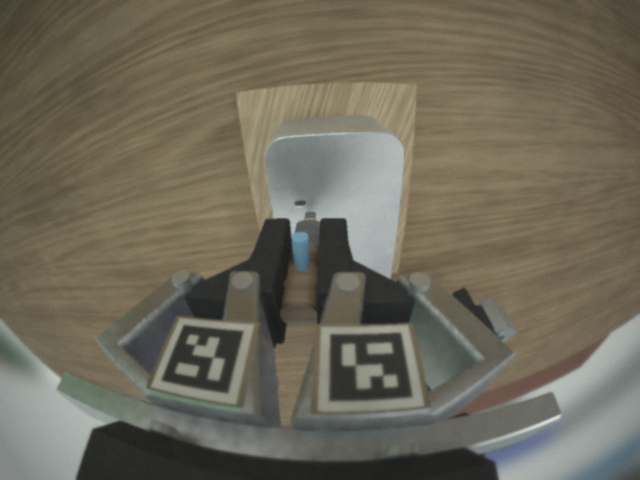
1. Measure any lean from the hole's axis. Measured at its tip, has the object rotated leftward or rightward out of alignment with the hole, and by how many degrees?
Rightward, 4°
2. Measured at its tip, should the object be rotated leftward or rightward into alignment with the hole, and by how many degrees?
Leftward, 4°
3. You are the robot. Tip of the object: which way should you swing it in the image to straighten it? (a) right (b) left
b
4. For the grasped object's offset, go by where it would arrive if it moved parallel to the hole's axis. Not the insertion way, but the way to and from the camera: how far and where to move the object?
3 mm closer to the camera
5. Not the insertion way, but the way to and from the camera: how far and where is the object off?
3 mm too far from the camera
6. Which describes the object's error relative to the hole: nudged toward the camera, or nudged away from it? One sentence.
It's nudged away from the camera.
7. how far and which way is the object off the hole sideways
4 mm right
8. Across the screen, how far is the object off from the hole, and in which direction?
4 mm to the right
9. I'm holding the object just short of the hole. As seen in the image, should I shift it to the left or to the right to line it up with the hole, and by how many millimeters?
To the left, 4 mm
